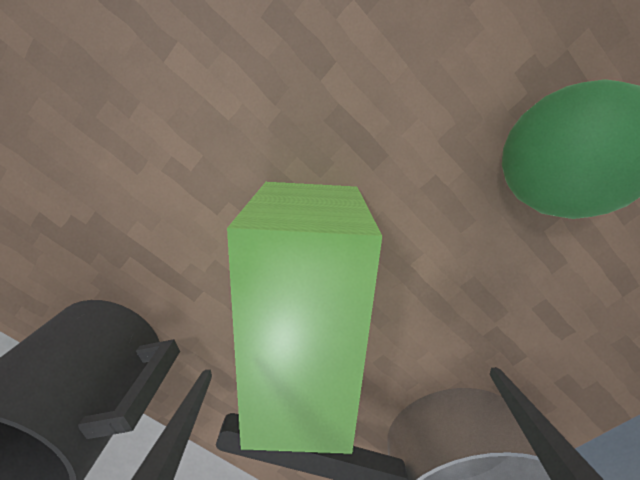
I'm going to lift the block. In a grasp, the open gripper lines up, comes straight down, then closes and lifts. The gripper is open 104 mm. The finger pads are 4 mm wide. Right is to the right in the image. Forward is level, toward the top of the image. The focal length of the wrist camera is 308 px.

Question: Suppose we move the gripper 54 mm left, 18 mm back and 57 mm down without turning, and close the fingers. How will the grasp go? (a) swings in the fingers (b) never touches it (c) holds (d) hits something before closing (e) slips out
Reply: d

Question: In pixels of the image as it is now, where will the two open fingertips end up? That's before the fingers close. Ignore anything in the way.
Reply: [153, 319] and [337, 317]

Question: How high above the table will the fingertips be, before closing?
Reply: 61 mm
